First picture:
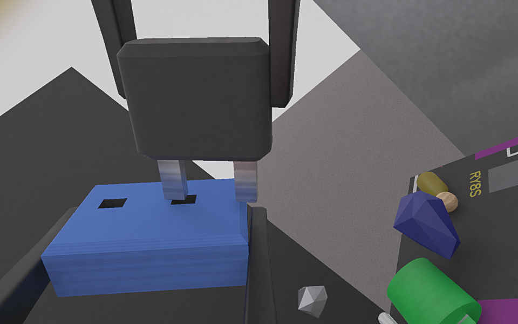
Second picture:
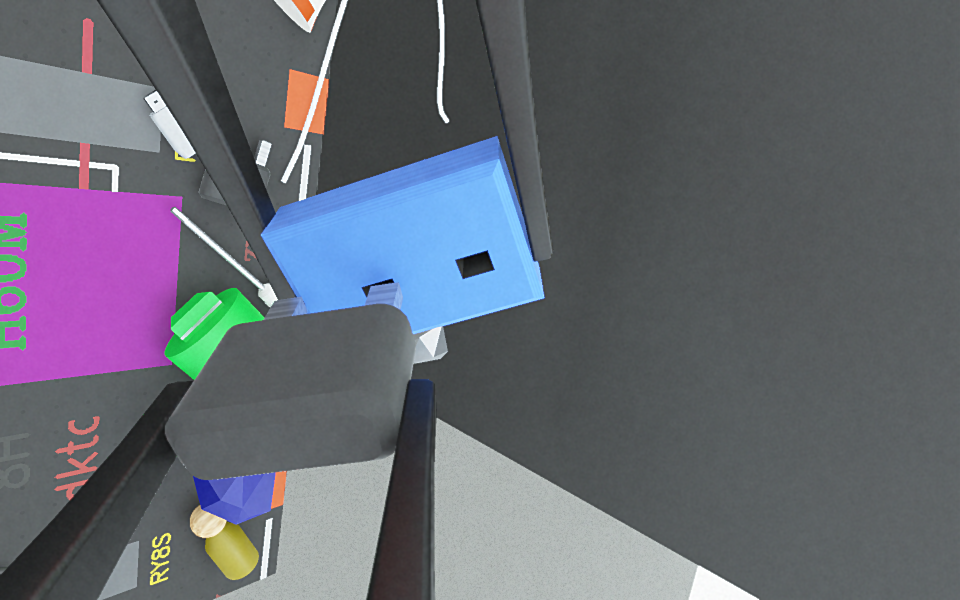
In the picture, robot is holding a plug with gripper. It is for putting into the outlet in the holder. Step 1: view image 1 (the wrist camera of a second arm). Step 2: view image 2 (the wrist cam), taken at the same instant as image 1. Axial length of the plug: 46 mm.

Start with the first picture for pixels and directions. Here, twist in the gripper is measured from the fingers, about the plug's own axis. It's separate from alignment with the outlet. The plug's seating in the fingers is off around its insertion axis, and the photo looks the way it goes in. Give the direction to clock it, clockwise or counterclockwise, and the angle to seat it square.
clockwise, 9°
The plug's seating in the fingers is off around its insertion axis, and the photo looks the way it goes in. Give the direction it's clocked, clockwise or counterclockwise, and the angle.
counterclockwise, 9°
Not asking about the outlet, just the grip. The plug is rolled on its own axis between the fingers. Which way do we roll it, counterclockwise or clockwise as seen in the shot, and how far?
Clockwise, 9°
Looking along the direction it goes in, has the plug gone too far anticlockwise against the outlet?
No
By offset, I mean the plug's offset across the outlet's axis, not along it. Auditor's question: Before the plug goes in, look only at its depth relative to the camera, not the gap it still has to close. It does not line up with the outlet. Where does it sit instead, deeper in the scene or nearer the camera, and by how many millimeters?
Nearer the camera, 7 mm
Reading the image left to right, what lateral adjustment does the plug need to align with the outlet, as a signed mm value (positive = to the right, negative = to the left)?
-19 mm
